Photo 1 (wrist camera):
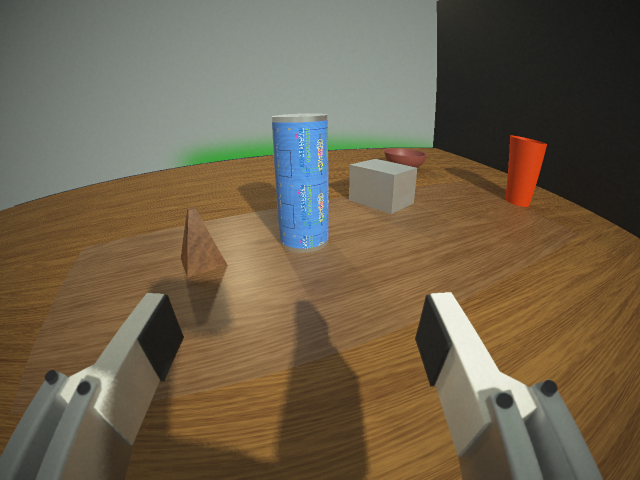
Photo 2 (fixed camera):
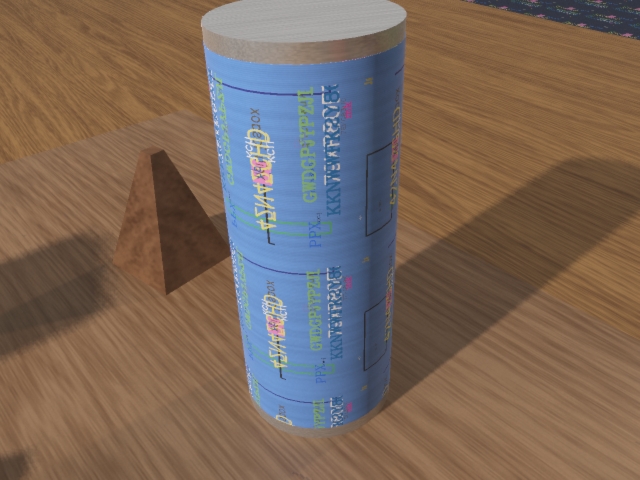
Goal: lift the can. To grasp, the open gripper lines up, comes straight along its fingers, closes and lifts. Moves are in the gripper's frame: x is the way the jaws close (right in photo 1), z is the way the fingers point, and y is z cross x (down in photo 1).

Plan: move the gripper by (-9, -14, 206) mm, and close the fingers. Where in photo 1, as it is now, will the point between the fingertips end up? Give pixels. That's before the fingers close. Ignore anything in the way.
(300, 157)

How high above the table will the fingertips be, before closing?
93 mm

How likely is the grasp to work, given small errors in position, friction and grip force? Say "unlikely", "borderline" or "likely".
likely

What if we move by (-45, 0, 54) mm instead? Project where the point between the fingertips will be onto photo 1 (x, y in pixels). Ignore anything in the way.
(217, 247)

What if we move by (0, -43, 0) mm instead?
(284, 205)

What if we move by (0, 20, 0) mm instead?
(297, 358)

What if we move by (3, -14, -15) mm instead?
(298, 324)

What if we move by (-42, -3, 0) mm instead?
(182, 311)

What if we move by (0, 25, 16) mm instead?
(300, 336)

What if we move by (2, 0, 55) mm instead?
(305, 245)

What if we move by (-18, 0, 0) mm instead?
(244, 320)
